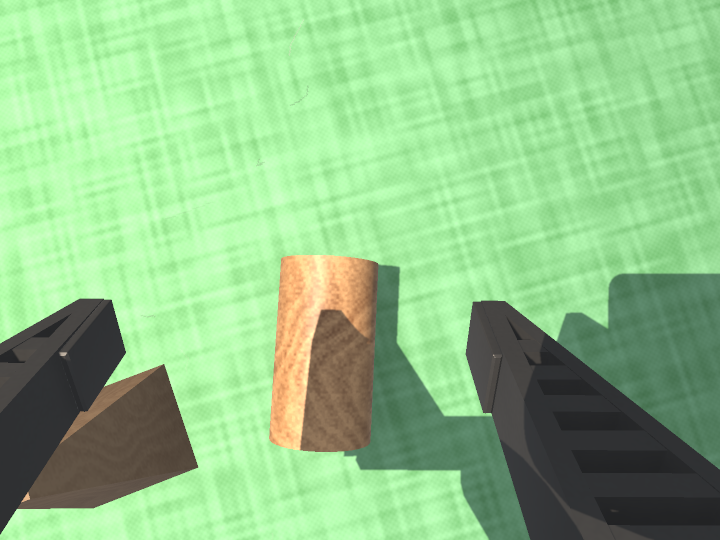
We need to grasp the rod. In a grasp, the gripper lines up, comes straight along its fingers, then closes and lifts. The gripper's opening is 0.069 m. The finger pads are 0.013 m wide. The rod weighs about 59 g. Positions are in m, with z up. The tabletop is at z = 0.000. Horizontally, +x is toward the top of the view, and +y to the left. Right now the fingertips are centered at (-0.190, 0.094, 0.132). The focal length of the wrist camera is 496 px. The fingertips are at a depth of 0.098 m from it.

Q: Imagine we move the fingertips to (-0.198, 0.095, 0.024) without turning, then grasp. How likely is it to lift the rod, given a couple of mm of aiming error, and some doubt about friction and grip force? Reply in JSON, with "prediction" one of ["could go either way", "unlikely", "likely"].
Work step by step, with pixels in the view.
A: Open fingertips: (241, 344) and (408, 345)
Their height above the table: 0.024 m
Way in: clear.
The fingers overlap it by 0.026 m from their tips.
Width at the pads: 0.041 m
Once gripped, the pads press on it about 5° from head-on.
Weight: about 59 g
Center of mass: (325, 348)
The pads can hold that.
Answer: {"prediction": "likely"}

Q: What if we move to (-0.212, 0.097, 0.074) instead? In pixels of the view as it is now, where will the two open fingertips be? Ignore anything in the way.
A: (196, 396) and (419, 397)

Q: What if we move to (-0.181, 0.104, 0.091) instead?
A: (157, 293) and (401, 294)

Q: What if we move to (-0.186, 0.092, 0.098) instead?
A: (189, 310) and (447, 311)
